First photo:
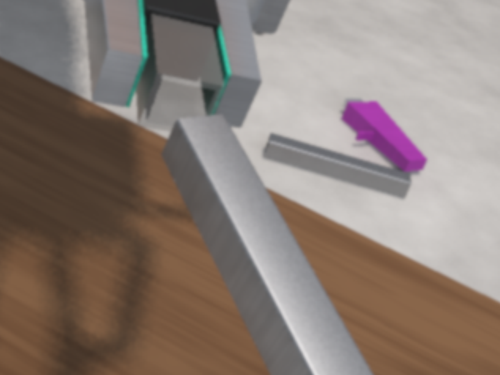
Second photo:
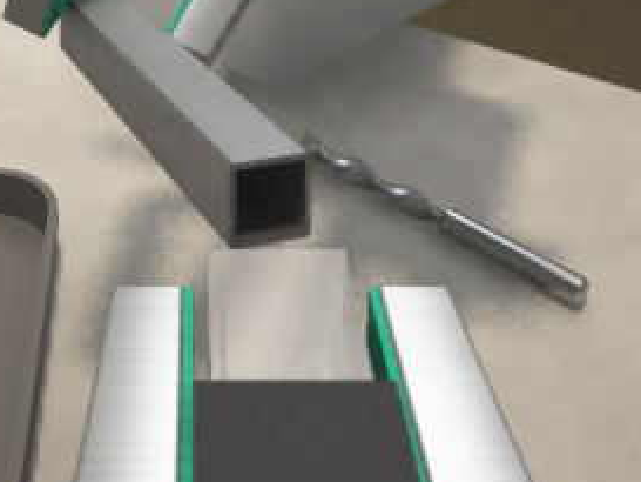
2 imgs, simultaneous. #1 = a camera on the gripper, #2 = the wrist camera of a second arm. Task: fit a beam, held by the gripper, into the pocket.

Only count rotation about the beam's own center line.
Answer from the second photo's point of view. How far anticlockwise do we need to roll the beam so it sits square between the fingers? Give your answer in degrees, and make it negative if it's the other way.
-27

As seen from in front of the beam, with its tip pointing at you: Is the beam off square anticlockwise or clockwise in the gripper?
anticlockwise

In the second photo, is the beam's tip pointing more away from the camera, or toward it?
toward
